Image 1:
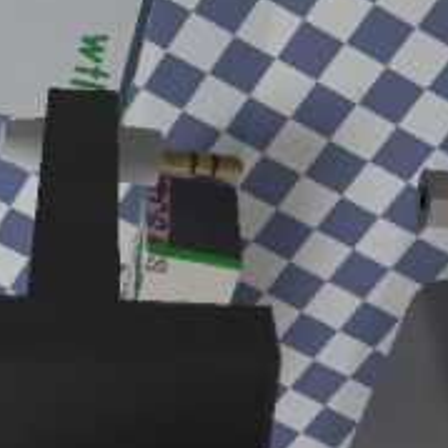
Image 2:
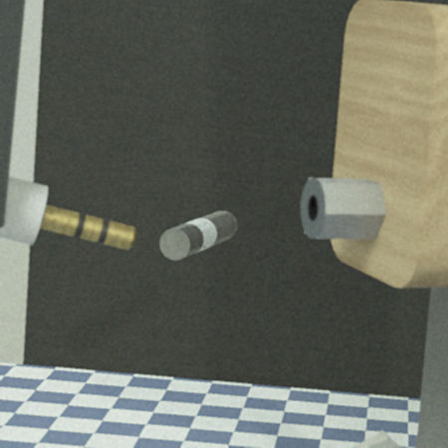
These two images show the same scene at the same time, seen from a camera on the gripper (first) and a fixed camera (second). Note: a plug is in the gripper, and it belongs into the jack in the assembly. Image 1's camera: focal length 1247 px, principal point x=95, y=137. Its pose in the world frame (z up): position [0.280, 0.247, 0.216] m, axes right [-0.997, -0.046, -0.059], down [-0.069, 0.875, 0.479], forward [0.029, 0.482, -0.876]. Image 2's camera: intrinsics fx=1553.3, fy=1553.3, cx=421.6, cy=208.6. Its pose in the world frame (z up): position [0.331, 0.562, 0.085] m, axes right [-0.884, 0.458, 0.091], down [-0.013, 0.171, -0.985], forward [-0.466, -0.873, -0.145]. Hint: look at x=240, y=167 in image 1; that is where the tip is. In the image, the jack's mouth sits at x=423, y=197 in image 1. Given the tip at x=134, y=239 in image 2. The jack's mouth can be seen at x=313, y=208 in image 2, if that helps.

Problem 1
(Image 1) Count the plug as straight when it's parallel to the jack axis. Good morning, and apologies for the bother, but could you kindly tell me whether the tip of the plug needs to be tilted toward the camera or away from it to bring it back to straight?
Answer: Toward

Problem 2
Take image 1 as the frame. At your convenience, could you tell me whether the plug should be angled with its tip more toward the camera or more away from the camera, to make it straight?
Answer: Toward

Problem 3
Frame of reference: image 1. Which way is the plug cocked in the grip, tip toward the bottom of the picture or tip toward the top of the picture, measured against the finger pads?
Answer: Down

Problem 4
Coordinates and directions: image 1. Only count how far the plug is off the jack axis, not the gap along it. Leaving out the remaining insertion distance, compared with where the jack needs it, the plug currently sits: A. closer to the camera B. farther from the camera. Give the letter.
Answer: B

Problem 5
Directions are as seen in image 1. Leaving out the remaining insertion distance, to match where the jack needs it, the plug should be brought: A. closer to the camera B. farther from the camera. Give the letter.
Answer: A

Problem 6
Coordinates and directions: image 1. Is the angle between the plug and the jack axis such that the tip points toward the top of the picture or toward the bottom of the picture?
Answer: Down

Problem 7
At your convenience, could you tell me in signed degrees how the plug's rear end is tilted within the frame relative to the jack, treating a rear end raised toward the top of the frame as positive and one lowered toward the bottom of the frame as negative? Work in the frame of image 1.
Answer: +2°
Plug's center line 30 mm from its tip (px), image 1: x=55, y=146
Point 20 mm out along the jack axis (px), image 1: x=293, y=188
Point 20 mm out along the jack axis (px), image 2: x=189, y=206
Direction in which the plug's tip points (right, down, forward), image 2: [0.91, 0.25, 0.33]
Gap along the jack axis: 28.1 mm
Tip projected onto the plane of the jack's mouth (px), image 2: x=309, y=239
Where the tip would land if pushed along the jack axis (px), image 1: x=418, y=179

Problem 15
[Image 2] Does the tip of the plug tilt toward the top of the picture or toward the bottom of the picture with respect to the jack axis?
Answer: Down
